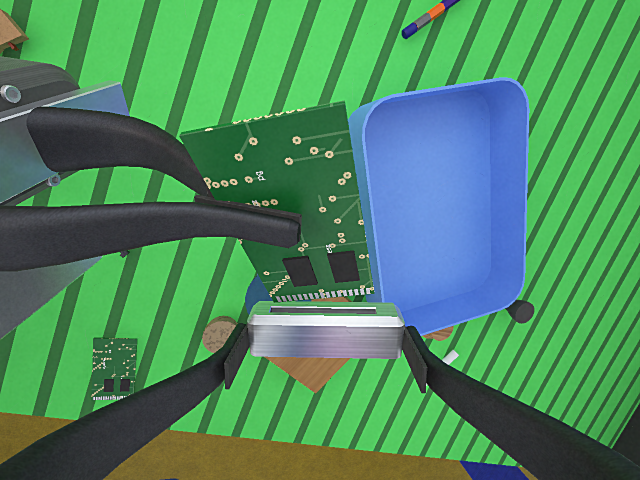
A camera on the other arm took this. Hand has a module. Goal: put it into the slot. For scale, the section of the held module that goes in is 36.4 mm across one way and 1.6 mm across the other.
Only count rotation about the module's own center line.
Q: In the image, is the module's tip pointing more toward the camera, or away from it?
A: away
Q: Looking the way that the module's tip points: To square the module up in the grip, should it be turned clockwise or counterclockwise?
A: clockwise
